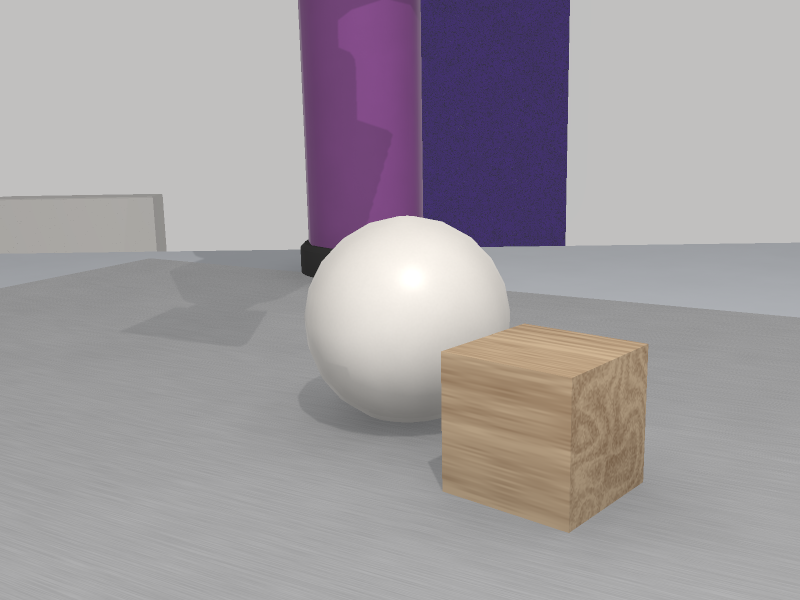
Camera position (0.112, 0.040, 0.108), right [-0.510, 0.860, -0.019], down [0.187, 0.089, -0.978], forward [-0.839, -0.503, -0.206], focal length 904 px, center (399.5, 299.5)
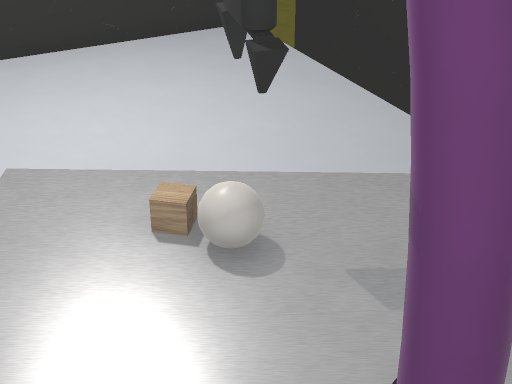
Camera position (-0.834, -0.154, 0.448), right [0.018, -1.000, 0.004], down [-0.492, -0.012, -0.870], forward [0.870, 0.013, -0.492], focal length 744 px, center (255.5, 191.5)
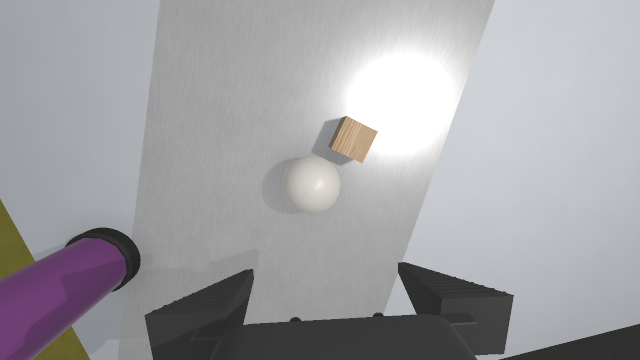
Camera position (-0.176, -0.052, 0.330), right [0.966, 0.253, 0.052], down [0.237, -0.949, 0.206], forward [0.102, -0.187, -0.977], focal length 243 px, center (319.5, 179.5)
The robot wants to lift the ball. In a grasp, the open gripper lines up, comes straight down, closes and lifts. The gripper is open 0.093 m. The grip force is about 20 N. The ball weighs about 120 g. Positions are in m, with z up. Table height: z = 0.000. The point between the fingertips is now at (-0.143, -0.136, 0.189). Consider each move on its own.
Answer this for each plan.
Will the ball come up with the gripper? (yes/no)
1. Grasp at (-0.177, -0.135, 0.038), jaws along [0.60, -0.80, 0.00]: no
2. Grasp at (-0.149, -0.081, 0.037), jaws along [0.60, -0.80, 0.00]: no
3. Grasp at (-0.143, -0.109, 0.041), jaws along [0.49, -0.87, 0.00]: yes
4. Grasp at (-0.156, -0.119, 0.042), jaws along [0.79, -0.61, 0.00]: yes
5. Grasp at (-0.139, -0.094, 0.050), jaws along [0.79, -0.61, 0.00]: no
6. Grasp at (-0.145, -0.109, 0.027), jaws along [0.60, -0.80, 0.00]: yes
